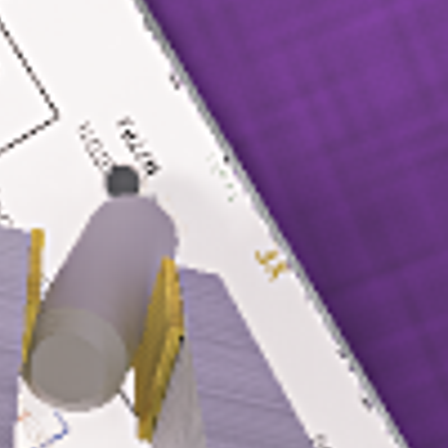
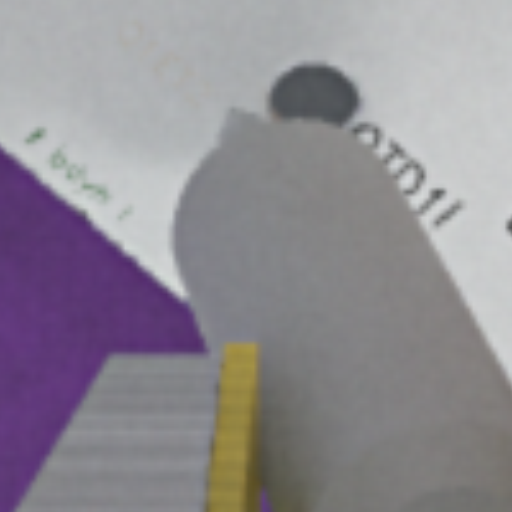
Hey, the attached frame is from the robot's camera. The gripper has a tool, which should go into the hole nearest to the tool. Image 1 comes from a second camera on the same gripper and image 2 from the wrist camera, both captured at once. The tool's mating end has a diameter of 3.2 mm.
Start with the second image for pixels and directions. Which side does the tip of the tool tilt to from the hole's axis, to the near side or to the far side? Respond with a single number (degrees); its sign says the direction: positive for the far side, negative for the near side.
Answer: +8
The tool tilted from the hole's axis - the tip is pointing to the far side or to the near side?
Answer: far side
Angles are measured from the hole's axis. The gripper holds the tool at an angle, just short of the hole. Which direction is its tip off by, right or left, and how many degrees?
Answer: Left, 11 degrees
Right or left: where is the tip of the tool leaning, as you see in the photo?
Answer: left
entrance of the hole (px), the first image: [122, 184]
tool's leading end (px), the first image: [153, 194]
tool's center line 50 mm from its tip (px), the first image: [81, 340]
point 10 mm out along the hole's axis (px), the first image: [127, 203]
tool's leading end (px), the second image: [232, 111]
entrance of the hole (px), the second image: [314, 110]
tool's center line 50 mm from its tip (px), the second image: [416, 499]
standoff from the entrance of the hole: 1 mm
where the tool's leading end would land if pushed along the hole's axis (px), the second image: [233, 105]
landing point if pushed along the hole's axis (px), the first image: [153, 193]
